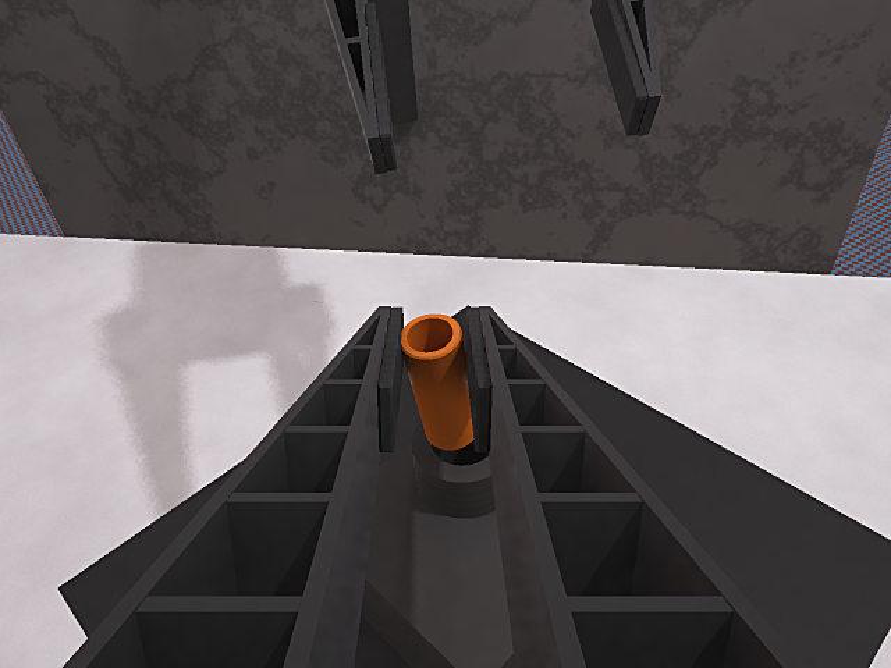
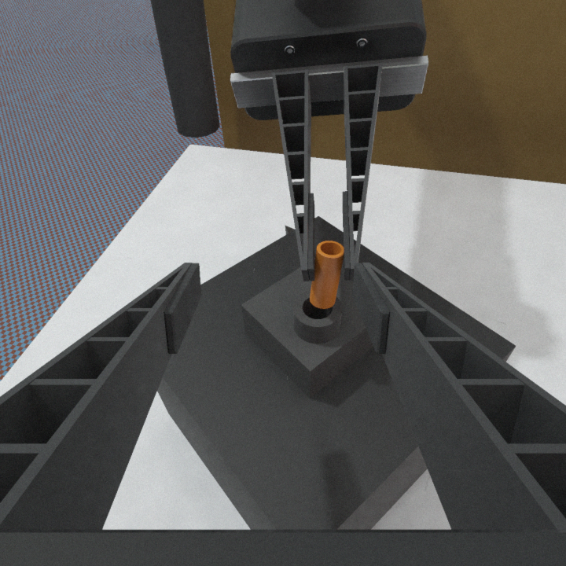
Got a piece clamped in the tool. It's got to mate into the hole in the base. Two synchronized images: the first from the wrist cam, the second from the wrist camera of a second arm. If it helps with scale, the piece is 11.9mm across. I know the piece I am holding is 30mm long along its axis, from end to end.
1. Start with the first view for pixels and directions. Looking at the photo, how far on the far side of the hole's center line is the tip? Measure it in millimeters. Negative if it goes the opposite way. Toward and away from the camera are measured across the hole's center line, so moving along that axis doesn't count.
-0.4

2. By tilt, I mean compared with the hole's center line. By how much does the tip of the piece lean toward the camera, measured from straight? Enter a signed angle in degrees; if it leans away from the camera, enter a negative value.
-5°

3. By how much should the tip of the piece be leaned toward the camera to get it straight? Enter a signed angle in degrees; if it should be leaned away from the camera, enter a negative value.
5°

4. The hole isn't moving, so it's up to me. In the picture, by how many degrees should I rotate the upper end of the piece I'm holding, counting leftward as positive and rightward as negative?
-5°

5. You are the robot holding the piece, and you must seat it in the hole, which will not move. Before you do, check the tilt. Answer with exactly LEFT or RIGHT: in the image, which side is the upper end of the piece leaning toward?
LEFT

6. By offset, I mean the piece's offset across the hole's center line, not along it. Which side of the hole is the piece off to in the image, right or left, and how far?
Left, 2.2 mm
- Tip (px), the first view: [452, 427]
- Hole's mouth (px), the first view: [462, 440]
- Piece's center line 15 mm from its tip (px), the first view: [441, 383]
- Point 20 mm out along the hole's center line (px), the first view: [458, 376]
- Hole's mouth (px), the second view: [317, 307]
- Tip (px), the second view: [322, 299]
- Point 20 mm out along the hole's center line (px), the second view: [318, 278]
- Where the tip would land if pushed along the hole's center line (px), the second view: [321, 306]
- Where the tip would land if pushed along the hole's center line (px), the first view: [453, 442]
